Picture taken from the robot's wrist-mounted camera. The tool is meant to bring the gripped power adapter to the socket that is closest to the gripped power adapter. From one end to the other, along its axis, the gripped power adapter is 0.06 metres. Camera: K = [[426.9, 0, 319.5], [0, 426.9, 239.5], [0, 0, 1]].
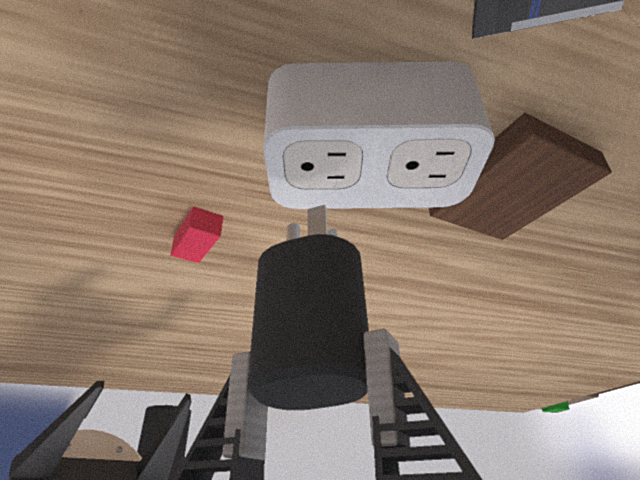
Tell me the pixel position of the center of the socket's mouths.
(322, 166)
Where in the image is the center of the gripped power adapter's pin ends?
(309, 222)
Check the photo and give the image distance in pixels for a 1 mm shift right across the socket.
2.6
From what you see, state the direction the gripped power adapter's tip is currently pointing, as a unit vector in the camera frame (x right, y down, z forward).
[-0.02, -0.77, 0.64]
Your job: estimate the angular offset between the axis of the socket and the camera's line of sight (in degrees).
48
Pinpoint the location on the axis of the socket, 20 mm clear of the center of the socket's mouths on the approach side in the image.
(323, 208)
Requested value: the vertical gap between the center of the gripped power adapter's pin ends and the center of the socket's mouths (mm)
24.9
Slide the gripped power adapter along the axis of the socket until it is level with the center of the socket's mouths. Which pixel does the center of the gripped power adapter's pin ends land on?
(309, 169)
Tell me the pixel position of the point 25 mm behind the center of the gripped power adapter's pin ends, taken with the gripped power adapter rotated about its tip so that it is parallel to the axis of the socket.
(309, 287)
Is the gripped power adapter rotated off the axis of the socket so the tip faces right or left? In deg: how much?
1° left
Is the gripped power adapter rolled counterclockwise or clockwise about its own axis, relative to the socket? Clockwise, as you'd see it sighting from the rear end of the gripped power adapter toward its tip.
counterclockwise
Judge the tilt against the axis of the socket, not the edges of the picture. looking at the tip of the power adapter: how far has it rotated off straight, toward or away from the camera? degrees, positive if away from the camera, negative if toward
+8°
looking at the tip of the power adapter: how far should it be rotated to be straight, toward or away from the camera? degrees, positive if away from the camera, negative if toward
-8°
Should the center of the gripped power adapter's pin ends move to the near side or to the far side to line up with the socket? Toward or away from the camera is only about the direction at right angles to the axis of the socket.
near side
